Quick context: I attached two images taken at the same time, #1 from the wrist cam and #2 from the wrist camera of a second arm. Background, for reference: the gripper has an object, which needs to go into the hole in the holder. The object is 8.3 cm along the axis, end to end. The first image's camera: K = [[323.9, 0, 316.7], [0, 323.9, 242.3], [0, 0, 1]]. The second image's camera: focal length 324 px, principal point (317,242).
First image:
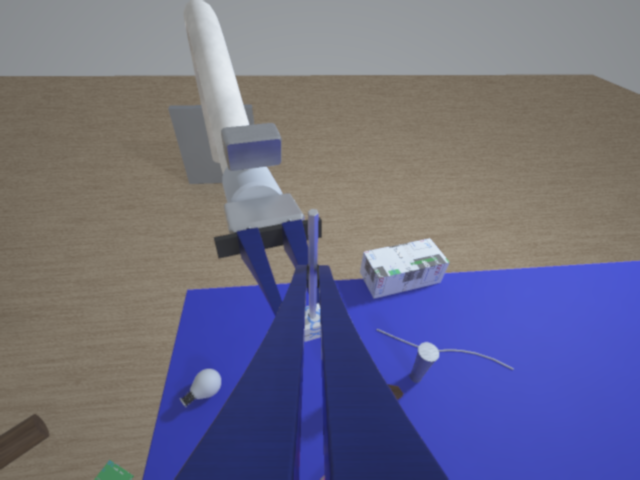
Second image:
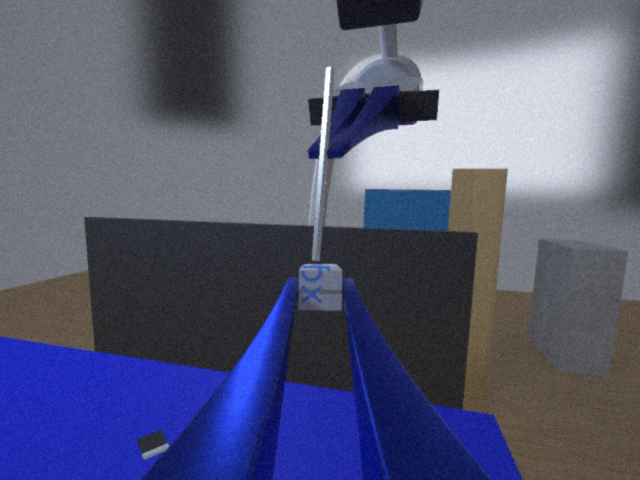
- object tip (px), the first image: (312,316)
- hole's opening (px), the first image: (311,314)
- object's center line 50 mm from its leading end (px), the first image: (312,264)
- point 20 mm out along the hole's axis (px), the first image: (313,296)
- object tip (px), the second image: (315,260)
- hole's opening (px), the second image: (315,265)
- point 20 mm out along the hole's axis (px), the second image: (316,218)
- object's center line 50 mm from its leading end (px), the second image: (324,146)
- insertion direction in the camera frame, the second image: [-0.01, 1.00, 0.02]
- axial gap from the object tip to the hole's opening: 1.8 mm
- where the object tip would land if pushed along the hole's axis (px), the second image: (315,264)
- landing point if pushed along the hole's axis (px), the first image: (312,317)
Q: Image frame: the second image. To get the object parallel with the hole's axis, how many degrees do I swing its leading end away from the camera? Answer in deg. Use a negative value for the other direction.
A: 0
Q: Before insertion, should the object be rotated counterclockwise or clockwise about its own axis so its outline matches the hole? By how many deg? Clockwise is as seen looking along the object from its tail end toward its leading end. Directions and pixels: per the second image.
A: Unclear from this view: probably between 27 deg clockwise and 10 deg counterclockwise. A closer look or another angle would help.
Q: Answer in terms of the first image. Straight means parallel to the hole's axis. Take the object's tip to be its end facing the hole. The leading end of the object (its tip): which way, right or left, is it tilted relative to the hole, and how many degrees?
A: Right, 3°
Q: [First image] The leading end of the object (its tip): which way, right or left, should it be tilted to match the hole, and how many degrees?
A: Left, 3°
